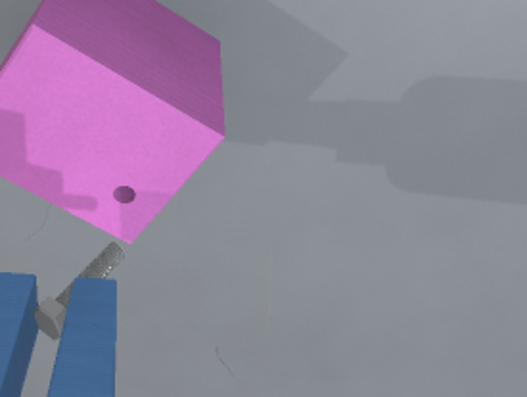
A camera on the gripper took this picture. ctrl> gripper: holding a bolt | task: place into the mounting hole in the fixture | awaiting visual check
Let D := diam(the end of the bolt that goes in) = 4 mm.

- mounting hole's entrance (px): x=124, y=194
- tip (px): x=117, y=249
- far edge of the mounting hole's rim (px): x=123, y=203
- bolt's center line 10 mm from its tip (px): x=82, y=286
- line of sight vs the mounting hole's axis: 43°
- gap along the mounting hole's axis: 10.6 mm
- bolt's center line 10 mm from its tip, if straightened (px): x=110, y=294
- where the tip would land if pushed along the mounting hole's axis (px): x=124, y=209
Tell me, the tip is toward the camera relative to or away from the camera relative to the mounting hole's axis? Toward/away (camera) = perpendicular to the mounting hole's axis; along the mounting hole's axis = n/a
away
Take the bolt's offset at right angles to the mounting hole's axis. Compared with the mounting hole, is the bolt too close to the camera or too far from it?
Too far
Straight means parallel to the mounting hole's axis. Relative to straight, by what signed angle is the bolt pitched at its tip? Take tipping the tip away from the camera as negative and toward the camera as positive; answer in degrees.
+7°
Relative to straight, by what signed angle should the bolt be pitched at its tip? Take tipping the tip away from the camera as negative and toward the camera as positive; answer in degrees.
-7°
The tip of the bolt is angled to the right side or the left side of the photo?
It is angled to the right side.
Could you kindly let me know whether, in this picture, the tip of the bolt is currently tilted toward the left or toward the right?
The tip is tilted toward the right.
